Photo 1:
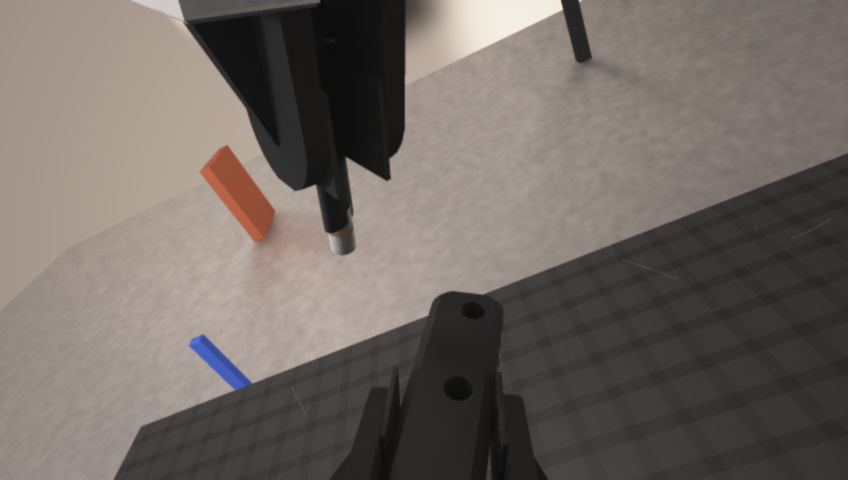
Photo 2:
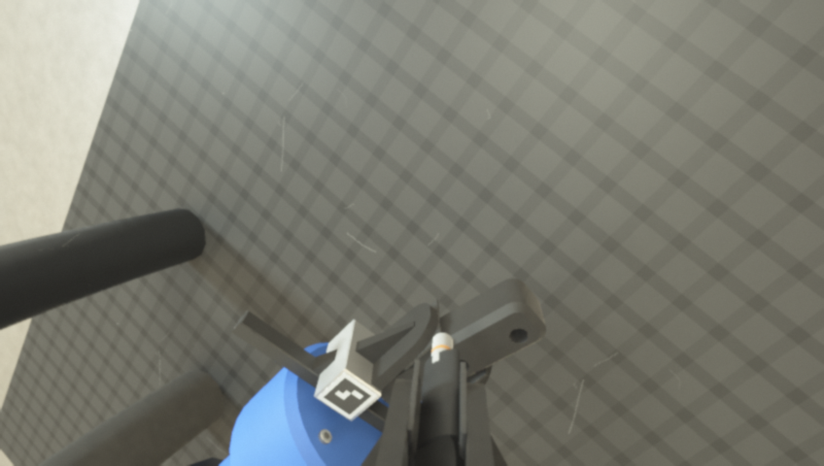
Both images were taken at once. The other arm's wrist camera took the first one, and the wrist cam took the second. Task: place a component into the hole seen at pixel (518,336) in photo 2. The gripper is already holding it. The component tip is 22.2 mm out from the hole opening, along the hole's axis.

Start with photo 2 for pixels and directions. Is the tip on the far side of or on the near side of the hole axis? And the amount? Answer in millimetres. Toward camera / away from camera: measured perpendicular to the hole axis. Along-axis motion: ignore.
near side, 18.7 mm

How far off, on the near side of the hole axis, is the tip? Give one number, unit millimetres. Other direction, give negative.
18.7

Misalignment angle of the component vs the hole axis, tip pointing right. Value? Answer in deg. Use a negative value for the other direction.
0.0

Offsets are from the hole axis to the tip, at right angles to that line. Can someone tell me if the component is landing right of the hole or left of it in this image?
It's landing left of it.
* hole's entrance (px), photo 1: (473,310)
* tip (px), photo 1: (344,248)
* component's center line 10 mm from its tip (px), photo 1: (337,209)
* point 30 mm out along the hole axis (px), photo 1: (476,206)
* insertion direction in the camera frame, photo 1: [0.04, 0.82, 0.57]
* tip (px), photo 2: (442,340)
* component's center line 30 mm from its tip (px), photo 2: (438,434)
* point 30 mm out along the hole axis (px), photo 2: (531,410)
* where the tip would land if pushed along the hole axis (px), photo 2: (445,292)
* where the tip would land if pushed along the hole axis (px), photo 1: (356,321)
